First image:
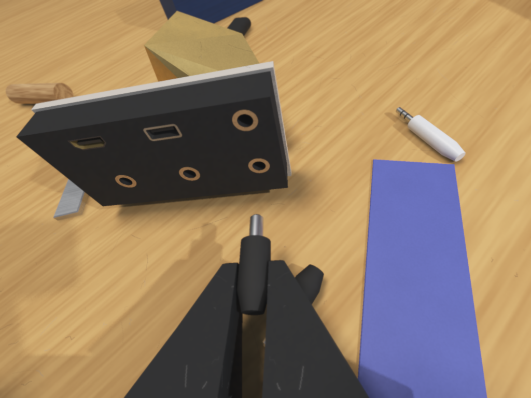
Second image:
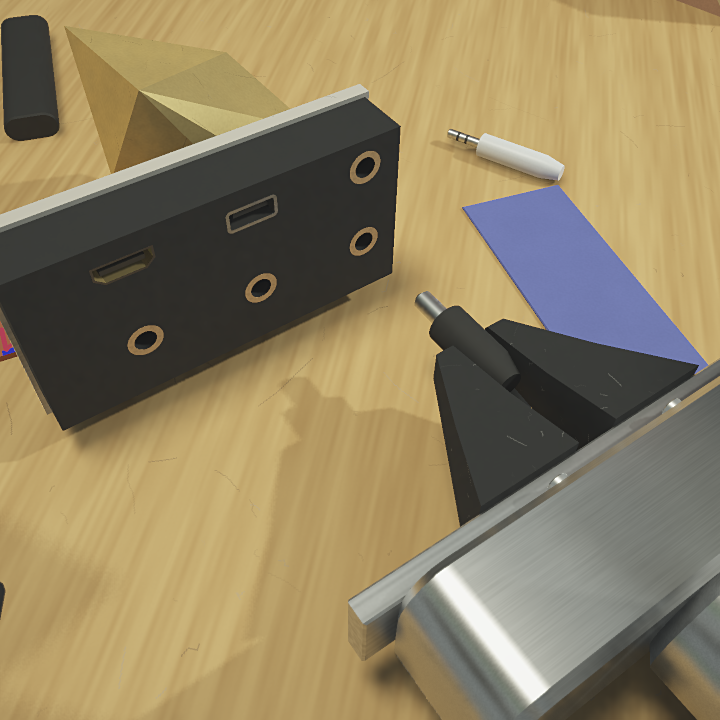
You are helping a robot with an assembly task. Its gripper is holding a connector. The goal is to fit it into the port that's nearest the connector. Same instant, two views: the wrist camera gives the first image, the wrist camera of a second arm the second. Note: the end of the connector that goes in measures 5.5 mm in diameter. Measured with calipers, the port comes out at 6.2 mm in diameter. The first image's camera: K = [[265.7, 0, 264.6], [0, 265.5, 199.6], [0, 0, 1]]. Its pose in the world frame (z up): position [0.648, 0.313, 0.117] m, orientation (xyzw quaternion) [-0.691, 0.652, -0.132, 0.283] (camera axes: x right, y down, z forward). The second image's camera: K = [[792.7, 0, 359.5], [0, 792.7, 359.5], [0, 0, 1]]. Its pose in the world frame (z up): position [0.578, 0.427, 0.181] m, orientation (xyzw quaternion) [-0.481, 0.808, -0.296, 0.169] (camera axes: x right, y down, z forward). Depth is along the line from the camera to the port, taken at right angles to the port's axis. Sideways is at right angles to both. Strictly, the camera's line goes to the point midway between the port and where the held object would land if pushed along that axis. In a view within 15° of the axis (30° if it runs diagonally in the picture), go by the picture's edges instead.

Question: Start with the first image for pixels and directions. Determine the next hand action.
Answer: It's lined up and straight, so guide it straight in.
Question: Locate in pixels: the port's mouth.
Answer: (259, 165)
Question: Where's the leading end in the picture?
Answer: (256, 216)
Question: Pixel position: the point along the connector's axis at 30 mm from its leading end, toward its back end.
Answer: (253, 294)
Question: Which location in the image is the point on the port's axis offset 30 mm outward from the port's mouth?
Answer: (256, 223)
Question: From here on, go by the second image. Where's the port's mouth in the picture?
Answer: (363, 241)
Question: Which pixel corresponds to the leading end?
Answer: (420, 297)
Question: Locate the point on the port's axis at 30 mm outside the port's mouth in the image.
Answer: (427, 304)
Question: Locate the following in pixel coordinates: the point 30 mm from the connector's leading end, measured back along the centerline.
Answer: (493, 369)
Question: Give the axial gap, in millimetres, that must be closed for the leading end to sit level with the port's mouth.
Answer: 26.9 mm
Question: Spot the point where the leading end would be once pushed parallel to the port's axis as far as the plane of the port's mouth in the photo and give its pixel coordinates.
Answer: (363, 241)
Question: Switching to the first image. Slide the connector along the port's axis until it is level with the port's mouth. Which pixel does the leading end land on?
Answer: (258, 165)
